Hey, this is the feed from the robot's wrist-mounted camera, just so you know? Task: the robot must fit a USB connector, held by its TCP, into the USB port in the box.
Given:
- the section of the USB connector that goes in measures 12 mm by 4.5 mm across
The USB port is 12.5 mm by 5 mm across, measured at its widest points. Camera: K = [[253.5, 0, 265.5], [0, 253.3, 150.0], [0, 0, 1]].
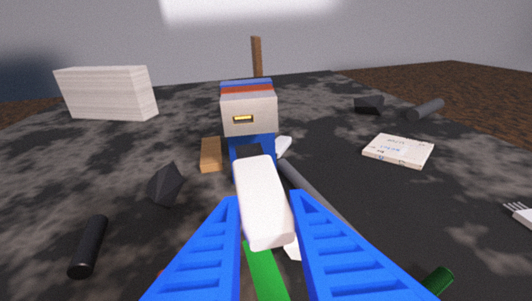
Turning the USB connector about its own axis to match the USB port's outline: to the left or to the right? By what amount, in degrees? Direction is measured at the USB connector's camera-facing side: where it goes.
right, 1 degree

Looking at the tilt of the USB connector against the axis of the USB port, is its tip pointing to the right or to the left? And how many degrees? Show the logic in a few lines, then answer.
Tip at (247, 147)
50 mm back along its center line: (271, 238)
If it were straight, that would be at (254, 222)
The difference has a component of 16.2 px to the right
At about 3.33 px/mm, that's 16.2 / 3.33 = 4.9 mm
Its tail end leans asin(4.9 / 50) = 6° that way, so its tip points to the left
=> left, 6 degrees

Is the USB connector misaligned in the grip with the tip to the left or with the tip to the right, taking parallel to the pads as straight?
left

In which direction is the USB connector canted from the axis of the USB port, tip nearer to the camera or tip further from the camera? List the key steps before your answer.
If it were straight, the USB connector would be seen about 26° from end-on
It's seen about 35° from end-on
Its tail end leans 35 - 26 = 9° further from the camera, so its tip points nearer to the camera
=> nearer

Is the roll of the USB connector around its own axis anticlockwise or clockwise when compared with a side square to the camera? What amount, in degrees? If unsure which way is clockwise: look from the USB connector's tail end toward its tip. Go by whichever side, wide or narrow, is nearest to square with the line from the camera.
clockwise, 7 degrees

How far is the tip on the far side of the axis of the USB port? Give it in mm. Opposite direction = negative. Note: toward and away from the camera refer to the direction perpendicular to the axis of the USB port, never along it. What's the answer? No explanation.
-0.1
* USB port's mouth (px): (243, 119)
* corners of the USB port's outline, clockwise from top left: (232, 116), (253, 114), (253, 122), (233, 124)
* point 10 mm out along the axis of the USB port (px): (243, 125)
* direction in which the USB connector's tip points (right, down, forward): [-0.21, -0.57, 0.80]
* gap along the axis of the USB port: 39.6 mm
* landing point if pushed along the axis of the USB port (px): (245, 119)
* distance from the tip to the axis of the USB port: 1.3 mm
